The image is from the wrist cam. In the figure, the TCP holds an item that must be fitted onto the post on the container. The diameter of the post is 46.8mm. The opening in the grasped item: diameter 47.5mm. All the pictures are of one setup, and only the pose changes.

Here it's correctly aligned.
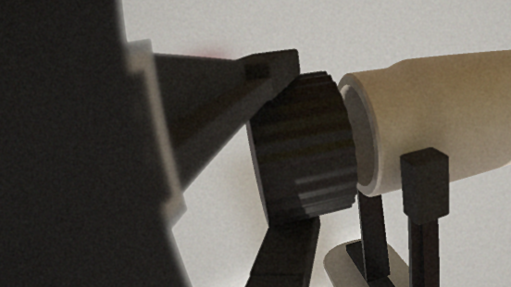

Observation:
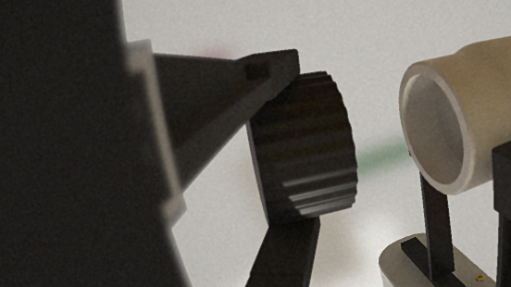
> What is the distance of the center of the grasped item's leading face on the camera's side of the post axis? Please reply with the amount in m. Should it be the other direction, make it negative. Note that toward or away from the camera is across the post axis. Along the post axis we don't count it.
-0.0209
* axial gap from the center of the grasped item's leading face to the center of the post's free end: 0.0282 m
